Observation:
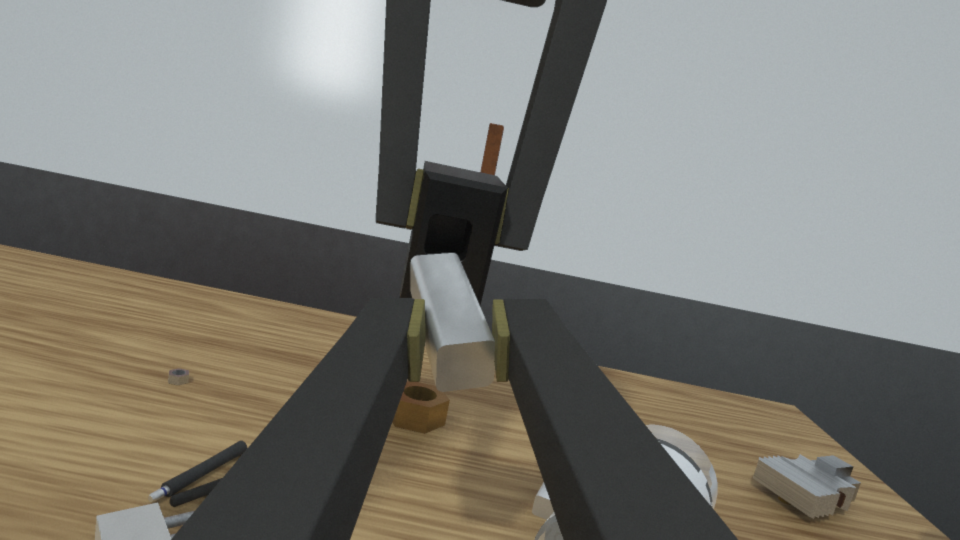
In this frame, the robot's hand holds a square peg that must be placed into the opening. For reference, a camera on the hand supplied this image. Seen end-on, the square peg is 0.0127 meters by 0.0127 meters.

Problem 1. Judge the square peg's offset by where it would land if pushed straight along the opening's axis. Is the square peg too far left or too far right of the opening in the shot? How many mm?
Left, 4.8 mm
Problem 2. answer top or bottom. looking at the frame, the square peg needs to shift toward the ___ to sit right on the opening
top
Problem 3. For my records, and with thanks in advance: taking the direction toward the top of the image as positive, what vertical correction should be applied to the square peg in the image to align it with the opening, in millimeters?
+2.7 mm
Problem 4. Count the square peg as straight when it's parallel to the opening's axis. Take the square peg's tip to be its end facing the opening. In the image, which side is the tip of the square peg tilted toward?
Left
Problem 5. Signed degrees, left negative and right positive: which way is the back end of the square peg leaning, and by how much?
+8.9°
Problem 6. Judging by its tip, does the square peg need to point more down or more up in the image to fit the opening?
down
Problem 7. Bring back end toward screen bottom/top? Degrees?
Toward screen top, 14.4°
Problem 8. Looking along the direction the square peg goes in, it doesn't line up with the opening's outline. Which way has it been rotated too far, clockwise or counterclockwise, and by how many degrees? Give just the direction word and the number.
counterclockwise 11.5
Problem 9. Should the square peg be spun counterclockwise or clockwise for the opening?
Clockwise
